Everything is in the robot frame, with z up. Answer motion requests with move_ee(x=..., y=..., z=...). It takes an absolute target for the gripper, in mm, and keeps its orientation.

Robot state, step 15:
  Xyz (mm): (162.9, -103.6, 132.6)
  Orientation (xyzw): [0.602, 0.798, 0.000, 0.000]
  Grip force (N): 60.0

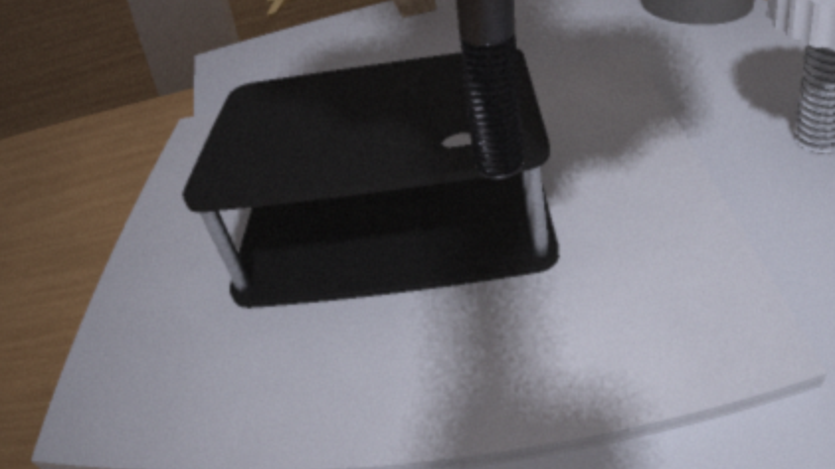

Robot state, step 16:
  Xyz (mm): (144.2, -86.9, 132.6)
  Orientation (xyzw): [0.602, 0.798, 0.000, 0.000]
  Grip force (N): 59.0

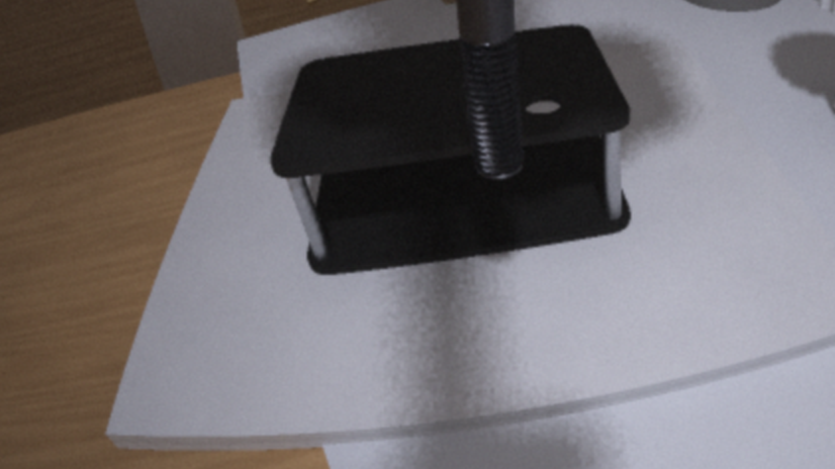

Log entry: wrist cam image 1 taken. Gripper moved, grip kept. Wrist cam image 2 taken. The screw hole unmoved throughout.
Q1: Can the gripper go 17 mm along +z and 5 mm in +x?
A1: move_ee(x=149.2, y=-86.9, z=149.6)
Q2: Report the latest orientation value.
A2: [0.602, 0.798, 0.000, 0.000]
